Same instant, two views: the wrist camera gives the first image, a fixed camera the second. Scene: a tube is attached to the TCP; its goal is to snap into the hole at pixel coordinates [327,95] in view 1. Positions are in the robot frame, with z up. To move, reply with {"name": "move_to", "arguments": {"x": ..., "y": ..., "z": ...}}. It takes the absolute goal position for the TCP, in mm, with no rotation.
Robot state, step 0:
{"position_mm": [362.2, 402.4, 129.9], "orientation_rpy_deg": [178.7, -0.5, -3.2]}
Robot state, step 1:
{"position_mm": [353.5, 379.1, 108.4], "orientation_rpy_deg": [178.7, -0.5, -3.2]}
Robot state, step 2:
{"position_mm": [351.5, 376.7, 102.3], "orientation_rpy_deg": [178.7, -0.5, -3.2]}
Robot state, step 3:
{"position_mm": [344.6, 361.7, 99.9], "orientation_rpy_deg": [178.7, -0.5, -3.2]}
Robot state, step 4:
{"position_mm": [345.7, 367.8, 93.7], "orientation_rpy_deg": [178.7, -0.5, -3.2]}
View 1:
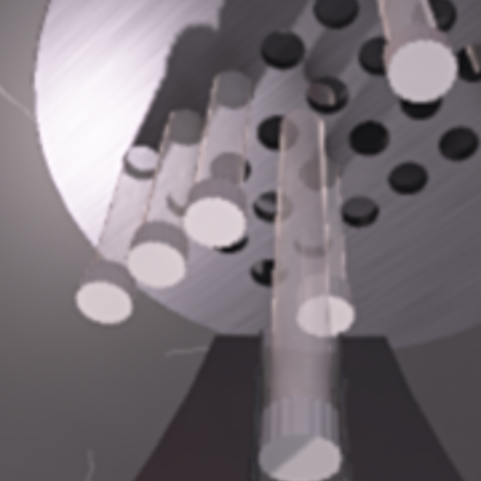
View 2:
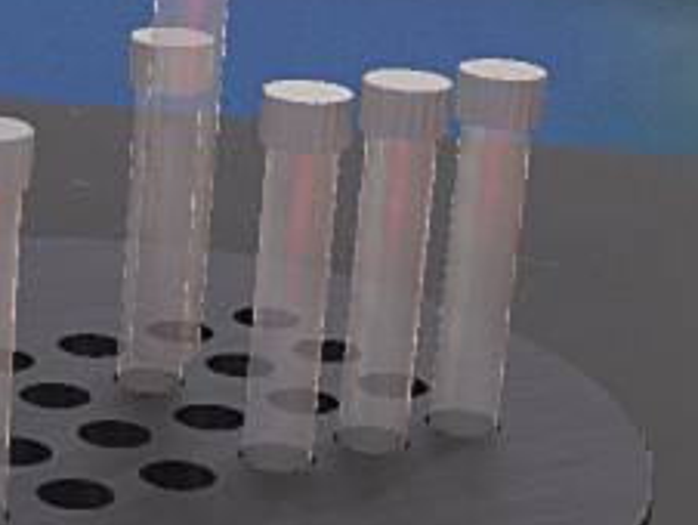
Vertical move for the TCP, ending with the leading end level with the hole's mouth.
{"name": "move_to", "arguments": {"x": 345.7, "y": 367.8, "z": 82.5}}
